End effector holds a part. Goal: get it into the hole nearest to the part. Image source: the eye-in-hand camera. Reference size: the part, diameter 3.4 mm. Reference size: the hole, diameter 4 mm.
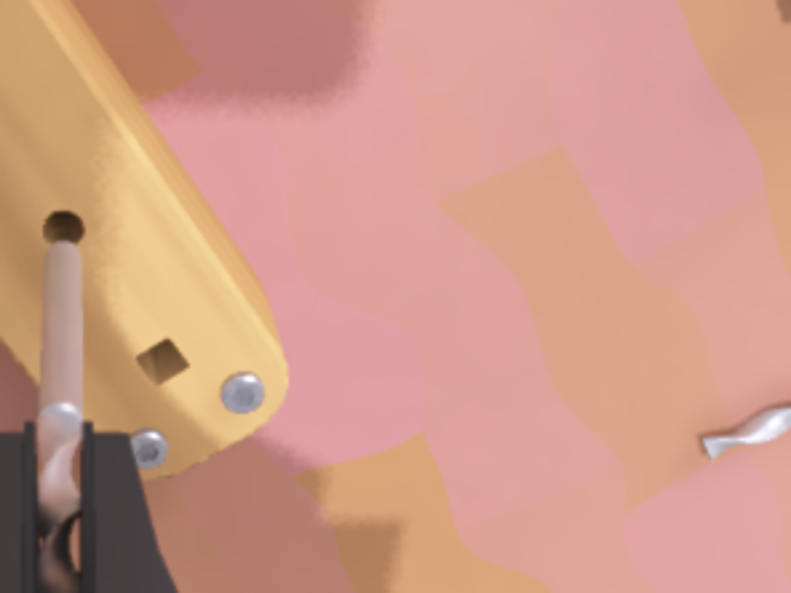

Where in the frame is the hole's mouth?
(63, 230)
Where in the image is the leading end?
(62, 256)
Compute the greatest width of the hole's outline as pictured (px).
42 px
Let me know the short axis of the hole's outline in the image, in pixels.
39 px
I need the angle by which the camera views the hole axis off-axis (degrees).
22.8°
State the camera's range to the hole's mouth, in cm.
12.5 cm
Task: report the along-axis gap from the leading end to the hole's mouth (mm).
6.4 mm
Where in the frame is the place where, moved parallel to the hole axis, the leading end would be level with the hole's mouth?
(63, 228)
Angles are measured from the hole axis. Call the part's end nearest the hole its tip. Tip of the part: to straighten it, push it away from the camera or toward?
Away
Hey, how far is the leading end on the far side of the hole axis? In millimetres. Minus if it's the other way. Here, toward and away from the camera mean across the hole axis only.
-0.2
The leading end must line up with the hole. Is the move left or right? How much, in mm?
0.0 mm
